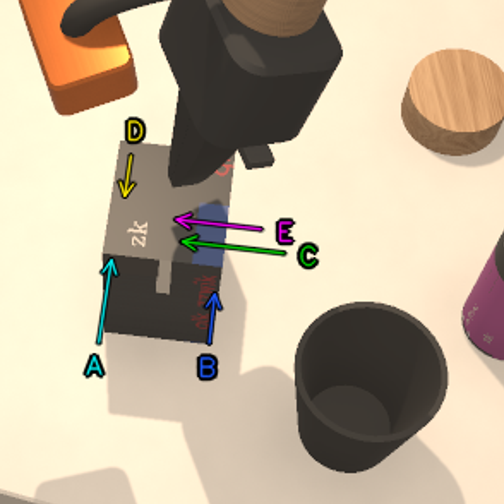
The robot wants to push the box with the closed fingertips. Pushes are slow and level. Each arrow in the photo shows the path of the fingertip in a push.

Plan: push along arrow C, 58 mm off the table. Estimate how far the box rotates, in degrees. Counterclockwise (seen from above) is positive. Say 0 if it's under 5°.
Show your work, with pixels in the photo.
The push goes from [284, 253] to [182, 241].
In the photo, it goes mostly left.
The center of mass is at [167, 246]. Projected to the push's height, it's at [167, 238].
The push's line passes through the center of mass.
Pushing left, through the center of mass, slides it with almost no turn.
Answer: 0
